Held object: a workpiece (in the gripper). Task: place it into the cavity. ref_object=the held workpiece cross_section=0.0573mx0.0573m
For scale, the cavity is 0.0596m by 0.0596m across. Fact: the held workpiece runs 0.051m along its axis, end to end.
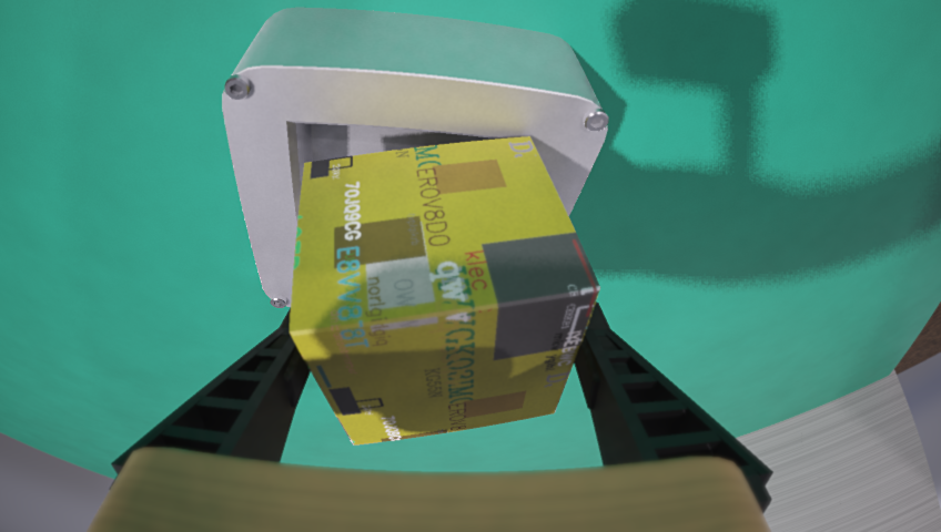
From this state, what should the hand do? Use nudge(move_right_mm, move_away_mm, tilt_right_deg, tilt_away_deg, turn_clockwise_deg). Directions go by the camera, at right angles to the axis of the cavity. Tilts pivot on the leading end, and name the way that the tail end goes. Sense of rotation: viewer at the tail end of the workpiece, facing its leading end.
nudge(-7.1, 0.9, -6, 4, 10)
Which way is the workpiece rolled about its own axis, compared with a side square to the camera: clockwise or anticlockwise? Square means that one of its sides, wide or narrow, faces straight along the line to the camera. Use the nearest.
Clockwise
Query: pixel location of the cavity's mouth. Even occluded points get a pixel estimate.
(400, 214)
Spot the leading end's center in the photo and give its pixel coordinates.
(424, 227)
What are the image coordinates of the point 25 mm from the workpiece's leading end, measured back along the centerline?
(436, 295)
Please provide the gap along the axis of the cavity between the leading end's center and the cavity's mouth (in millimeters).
6.0
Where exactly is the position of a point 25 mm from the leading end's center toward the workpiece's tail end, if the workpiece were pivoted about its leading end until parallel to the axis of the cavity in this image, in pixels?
(425, 300)
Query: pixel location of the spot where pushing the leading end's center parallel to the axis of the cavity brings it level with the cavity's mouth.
(424, 212)
